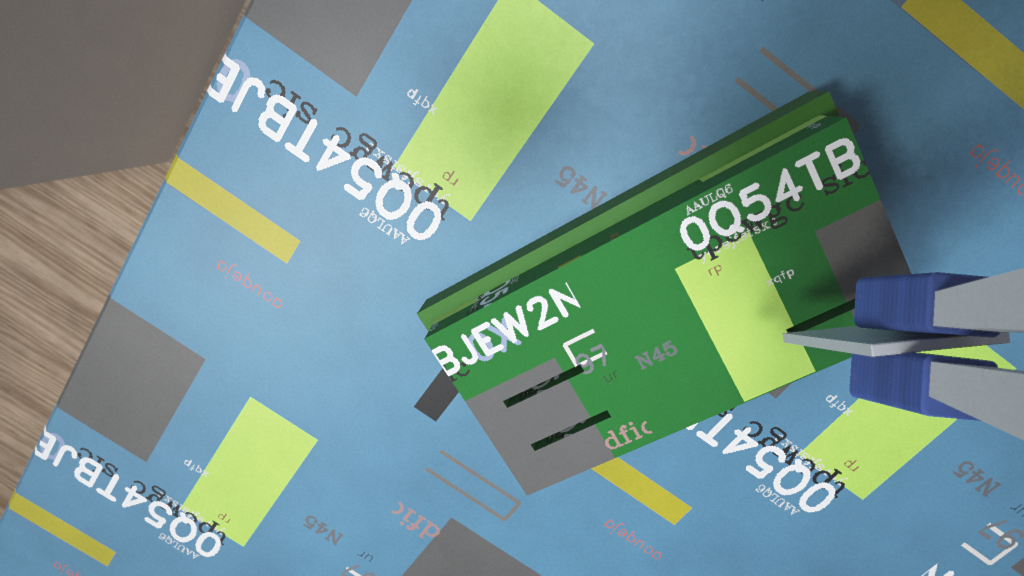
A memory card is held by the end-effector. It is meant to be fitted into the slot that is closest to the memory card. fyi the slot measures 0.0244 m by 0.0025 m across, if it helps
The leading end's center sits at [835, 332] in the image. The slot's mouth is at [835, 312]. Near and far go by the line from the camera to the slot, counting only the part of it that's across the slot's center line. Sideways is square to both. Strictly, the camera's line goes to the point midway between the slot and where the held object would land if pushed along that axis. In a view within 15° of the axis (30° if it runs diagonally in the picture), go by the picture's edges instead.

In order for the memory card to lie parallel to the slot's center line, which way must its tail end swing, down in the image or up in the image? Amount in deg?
19 deg down
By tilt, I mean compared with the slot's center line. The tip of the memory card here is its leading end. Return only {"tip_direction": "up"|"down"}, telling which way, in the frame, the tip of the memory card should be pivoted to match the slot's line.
{"tip_direction": "up"}
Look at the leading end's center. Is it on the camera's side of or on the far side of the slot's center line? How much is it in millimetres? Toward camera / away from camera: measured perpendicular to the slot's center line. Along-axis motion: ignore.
5.4 mm to the camera's side
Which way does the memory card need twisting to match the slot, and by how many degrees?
Counterclockwise, 24°
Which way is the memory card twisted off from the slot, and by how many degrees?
Clockwise, 24°
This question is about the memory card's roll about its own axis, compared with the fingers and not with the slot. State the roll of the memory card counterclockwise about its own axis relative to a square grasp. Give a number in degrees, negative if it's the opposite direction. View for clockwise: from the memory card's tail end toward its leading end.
11
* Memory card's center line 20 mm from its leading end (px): [894, 338]
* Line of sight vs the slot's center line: 31 deg
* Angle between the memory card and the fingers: 1 deg
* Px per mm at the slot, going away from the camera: 3.7
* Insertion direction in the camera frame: [0.10, -0.31, 0.95]
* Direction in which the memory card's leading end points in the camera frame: [0.00, 0.03, 1.00]
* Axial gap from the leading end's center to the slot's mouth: 15.2 mm
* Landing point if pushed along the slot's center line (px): [808, 309]
